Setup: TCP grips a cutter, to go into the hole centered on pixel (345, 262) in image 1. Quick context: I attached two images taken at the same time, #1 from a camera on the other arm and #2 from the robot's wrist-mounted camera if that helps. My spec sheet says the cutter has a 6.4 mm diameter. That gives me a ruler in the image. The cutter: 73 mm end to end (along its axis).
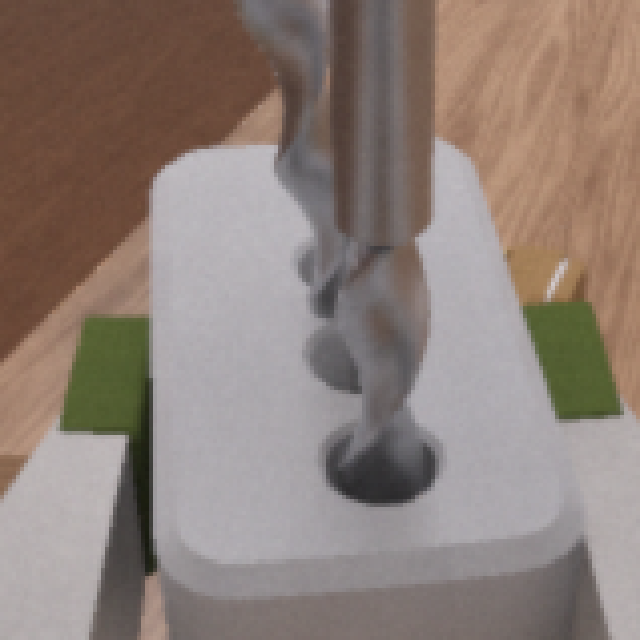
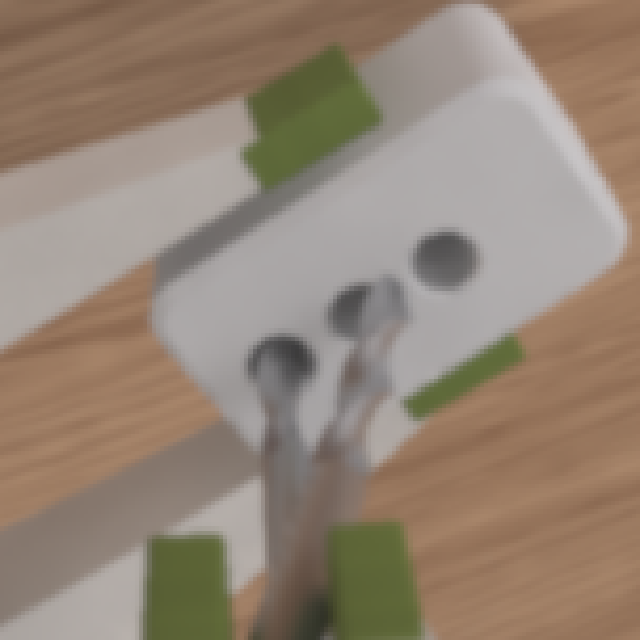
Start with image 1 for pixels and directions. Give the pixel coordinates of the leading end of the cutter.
(347, 306)
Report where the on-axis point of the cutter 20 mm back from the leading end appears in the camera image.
(310, 138)
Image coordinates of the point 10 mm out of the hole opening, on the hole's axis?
(343, 167)
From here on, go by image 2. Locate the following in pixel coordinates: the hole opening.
(445, 264)
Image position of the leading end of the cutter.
(394, 295)
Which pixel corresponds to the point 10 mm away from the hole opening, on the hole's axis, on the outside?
(456, 304)
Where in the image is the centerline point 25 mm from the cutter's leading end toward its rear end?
(361, 404)
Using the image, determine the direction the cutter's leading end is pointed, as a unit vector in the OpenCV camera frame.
[0.21, -0.28, 0.94]
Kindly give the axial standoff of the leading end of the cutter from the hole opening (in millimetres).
0.9
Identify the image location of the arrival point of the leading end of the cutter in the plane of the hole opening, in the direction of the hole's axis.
(393, 291)
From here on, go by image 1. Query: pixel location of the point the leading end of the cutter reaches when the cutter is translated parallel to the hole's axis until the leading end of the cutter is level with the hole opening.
(347, 315)
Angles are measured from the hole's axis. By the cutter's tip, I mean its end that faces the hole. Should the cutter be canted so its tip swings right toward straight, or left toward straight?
Left
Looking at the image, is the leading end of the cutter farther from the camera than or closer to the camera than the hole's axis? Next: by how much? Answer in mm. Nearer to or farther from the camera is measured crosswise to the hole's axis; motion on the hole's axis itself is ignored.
7.1 mm closer
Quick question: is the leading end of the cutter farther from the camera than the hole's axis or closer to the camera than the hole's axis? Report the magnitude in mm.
7.1 mm closer
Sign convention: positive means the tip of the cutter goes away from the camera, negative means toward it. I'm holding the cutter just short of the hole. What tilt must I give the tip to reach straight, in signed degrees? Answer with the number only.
-12.2
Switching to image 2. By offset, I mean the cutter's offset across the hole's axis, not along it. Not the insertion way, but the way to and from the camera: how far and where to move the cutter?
1.9 mm closer to the camera
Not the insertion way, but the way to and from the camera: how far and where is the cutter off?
1.9 mm too far from the camera
